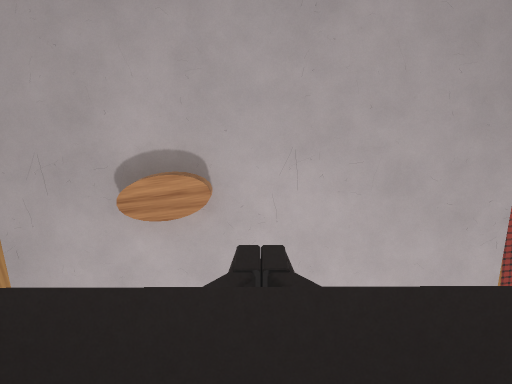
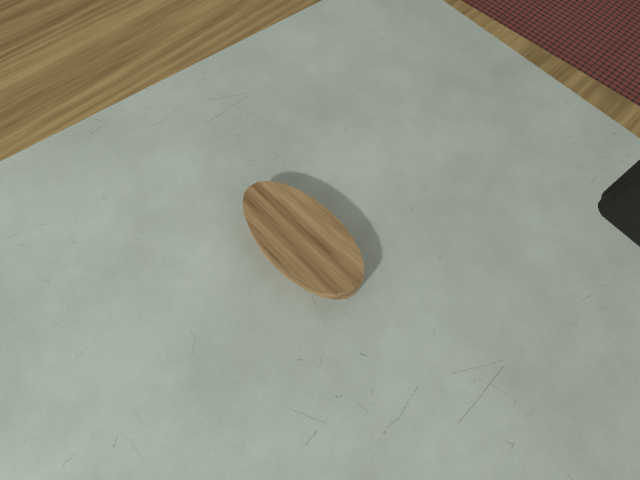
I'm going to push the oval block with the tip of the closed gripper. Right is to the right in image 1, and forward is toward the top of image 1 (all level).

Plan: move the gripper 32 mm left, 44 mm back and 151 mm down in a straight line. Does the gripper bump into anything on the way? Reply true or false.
true
